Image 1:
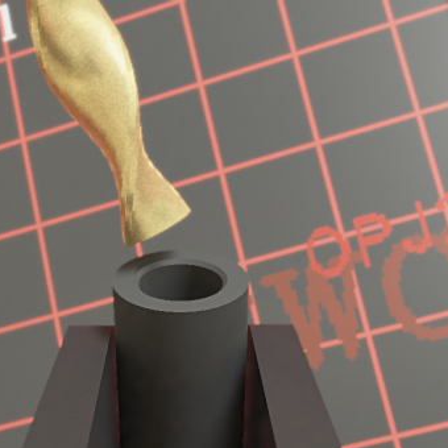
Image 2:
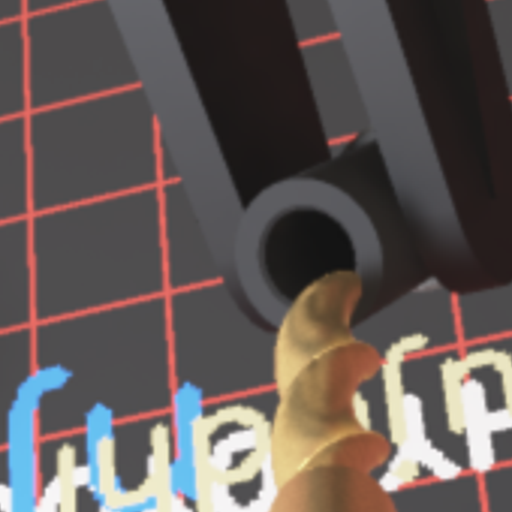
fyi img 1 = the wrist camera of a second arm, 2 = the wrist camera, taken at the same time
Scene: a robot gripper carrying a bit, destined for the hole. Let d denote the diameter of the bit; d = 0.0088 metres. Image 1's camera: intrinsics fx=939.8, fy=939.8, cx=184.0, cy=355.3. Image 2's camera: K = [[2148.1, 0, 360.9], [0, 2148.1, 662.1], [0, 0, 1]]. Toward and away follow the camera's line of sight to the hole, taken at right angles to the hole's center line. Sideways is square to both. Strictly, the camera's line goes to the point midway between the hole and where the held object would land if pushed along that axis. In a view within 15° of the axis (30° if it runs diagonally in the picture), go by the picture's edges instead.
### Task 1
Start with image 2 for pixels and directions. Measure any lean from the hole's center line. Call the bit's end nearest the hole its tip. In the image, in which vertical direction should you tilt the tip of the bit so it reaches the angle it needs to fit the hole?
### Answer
Down

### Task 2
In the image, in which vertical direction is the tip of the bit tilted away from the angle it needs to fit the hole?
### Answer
Up

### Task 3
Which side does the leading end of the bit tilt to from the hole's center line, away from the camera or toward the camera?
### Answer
Away

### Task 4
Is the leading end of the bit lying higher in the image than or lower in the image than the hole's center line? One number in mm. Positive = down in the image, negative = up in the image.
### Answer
5

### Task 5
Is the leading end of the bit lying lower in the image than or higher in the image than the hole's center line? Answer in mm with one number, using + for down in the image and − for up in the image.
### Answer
5

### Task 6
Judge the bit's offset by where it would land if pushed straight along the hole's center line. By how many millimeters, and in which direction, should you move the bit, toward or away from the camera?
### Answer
1 mm away from the camera

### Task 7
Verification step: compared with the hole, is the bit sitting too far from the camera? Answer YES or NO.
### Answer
NO
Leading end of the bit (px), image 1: x=157, y=228
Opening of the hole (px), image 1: x=180, y=279
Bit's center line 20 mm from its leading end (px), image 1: x=79, y=50
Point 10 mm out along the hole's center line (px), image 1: x=180, y=191
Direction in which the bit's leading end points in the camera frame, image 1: [0.38, 0.85, 0.37]
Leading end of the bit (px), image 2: x=326, y=310
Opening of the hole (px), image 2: x=308, y=259
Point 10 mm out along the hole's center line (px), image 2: x=261, y=284
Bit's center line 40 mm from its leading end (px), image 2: x=330, y=460
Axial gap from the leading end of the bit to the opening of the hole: 4 mm
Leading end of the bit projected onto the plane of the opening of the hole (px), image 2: x=344, y=300
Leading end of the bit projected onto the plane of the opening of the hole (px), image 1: x=158, y=261
